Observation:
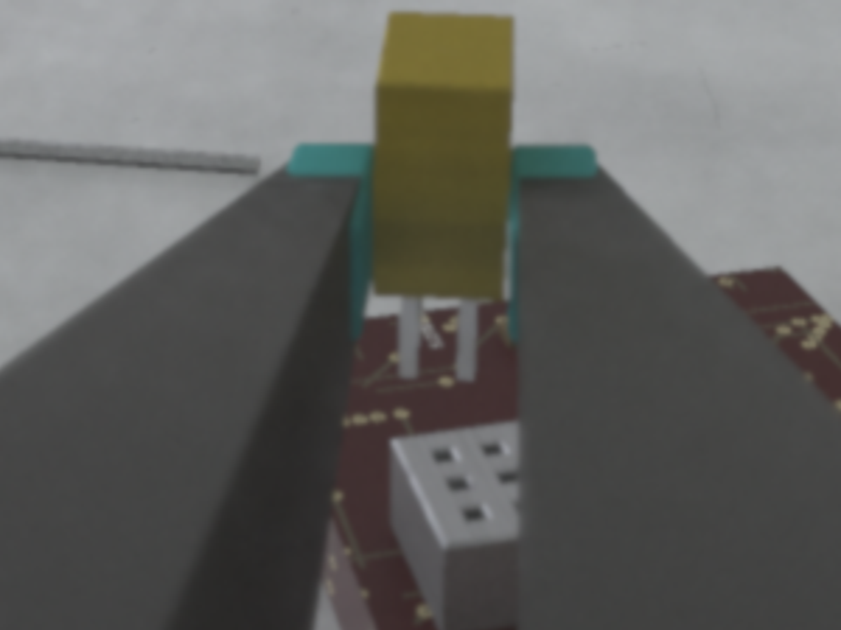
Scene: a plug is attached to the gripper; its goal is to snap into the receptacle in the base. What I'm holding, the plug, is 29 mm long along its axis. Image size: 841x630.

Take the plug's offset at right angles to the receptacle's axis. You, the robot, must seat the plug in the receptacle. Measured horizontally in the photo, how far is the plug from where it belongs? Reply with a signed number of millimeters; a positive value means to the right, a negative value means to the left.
-5 mm
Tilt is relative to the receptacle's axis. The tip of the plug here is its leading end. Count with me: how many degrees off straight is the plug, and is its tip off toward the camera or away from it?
3 degrees, away from the camera.
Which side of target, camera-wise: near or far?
Near.
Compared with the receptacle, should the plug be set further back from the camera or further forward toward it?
Further back
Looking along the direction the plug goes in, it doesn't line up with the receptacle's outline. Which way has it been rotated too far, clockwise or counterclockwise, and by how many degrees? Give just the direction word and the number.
clockwise 19
